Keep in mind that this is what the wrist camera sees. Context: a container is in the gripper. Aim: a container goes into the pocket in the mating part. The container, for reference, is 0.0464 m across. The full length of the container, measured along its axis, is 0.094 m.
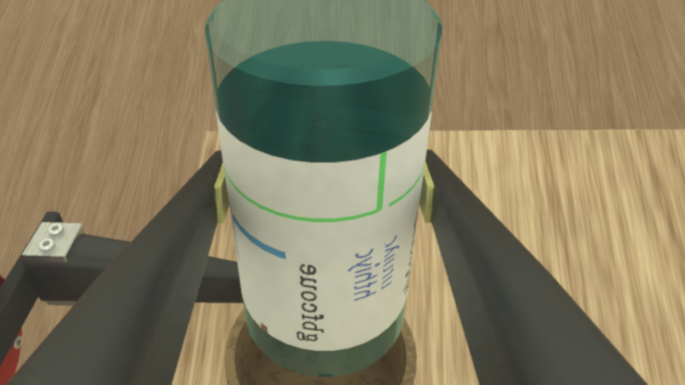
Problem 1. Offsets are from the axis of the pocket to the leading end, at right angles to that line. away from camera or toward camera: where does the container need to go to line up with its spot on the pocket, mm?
toward camera, 1.5 mm
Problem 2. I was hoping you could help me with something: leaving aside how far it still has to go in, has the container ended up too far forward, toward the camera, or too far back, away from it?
back
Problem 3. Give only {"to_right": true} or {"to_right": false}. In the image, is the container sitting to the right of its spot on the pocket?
{"to_right": true}
